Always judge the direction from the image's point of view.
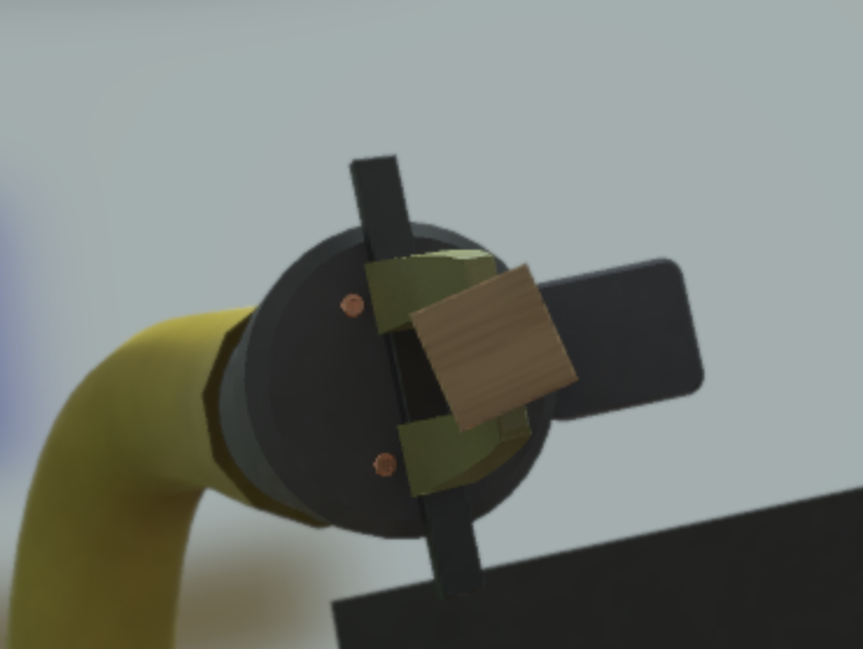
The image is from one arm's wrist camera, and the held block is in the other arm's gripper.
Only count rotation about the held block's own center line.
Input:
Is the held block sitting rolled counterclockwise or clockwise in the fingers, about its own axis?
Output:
Counterclockwise
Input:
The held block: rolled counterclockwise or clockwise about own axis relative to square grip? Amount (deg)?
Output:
Counterclockwise, 12.1 deg
